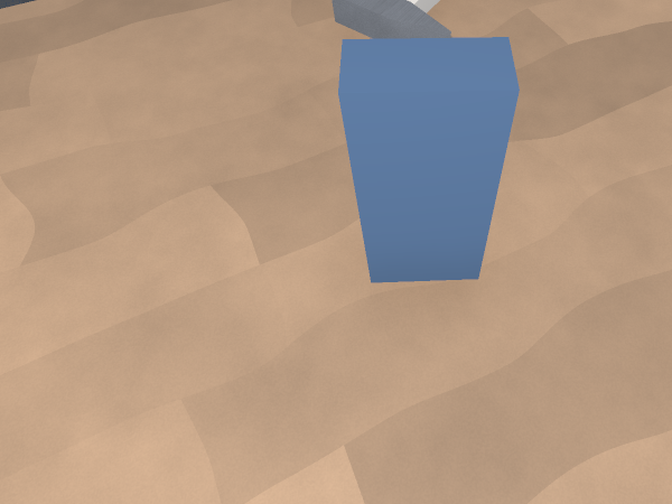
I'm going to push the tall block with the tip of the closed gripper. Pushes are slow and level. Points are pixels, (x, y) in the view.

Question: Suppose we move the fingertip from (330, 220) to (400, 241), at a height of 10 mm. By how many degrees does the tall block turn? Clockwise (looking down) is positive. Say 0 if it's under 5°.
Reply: 0
